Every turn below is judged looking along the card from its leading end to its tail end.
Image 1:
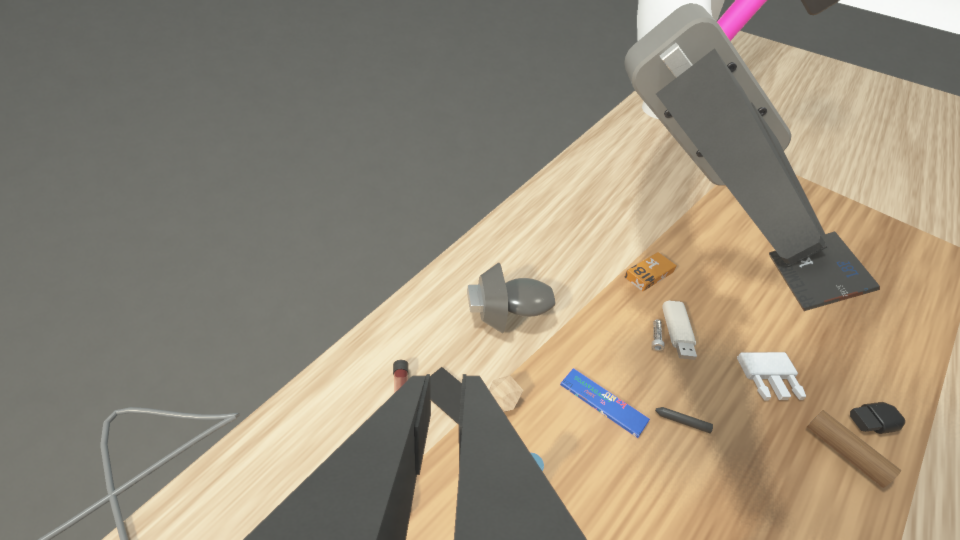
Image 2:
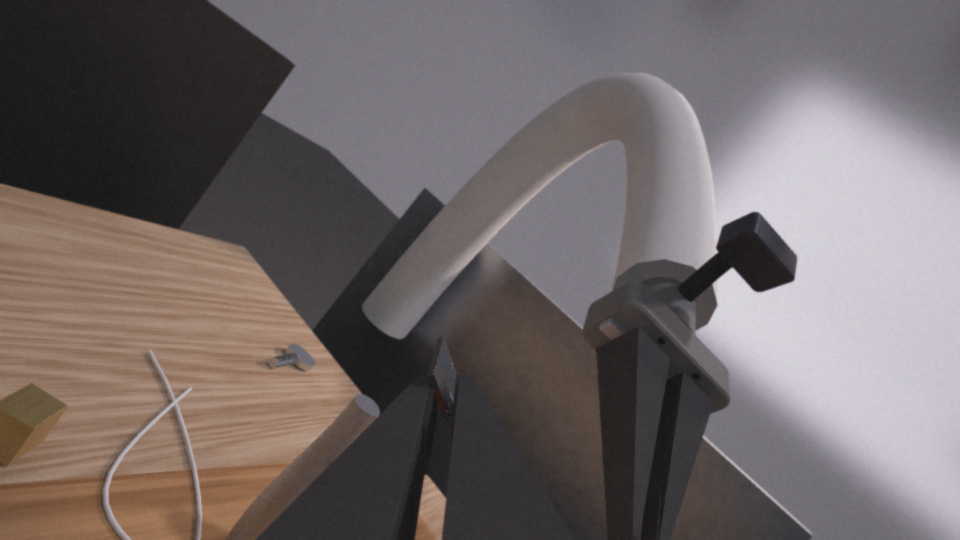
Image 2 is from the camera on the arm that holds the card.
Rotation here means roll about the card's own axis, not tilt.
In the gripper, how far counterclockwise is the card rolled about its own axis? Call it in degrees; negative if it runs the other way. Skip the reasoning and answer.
-17.8
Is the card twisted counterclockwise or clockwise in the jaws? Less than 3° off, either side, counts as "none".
clockwise
